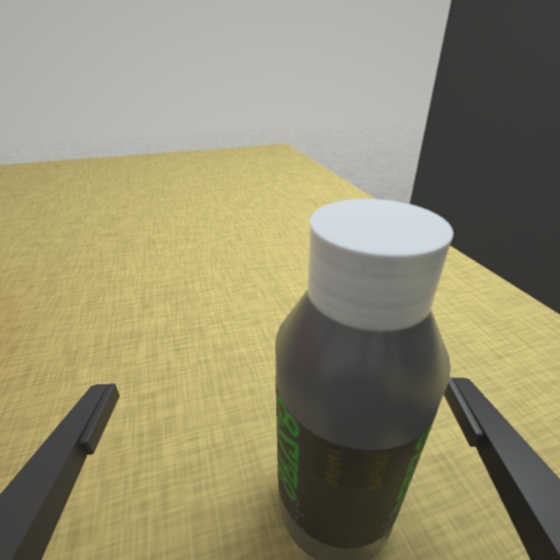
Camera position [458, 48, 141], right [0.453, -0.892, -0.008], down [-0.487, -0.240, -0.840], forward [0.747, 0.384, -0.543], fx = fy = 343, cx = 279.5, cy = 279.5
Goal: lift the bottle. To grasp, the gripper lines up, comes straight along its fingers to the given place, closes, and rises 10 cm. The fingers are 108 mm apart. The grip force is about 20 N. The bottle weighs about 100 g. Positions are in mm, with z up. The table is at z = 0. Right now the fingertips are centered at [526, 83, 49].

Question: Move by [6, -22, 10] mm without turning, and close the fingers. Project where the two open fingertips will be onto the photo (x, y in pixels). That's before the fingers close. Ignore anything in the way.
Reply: [177, 378] and [529, 371]

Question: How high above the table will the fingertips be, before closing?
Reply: 59 mm

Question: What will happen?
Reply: It's held firmly, and lifts cleanly.
